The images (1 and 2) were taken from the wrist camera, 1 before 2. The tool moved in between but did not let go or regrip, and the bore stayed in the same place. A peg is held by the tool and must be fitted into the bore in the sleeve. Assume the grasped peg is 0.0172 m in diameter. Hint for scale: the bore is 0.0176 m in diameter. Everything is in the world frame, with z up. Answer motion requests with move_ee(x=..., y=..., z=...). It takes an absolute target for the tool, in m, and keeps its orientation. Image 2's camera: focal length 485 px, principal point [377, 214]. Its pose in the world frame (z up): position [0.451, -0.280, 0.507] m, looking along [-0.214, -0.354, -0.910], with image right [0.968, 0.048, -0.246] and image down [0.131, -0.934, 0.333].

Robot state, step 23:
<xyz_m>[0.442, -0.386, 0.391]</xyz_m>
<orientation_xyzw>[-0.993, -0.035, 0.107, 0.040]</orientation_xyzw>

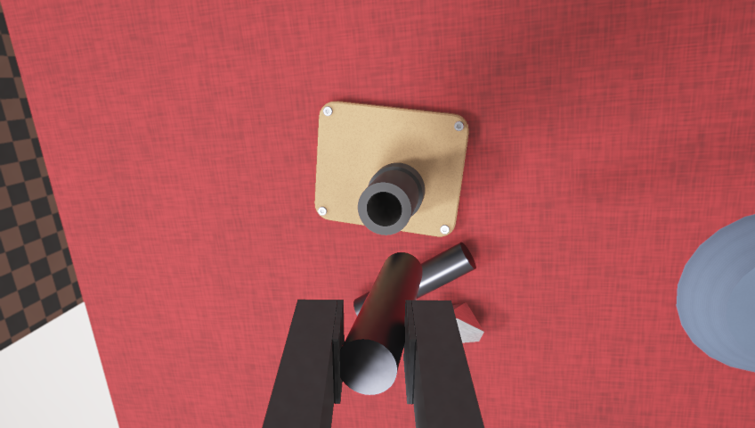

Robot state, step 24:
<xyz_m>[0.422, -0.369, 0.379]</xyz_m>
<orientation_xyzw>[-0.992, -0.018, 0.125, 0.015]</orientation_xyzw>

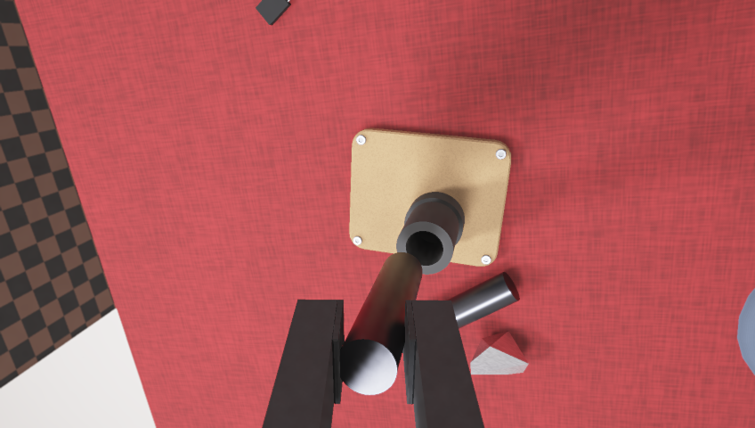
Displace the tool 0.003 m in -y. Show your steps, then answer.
Now at [0.422, -0.369, 0.379]
Move by [0.000, -0.003, 0.000]
x: 0.422 + 0.000 = 0.422
y: -0.369 - 0.003 = -0.372
z: 0.379 + 0.000 = 0.379
Final answer: move_ee(x=0.422, y=-0.372, z=0.379)
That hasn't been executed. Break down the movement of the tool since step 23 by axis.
[-0.020, 0.017, -0.012]
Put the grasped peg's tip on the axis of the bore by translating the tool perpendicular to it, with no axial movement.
move_ee(x=0.428, y=-0.368, z=0.379)
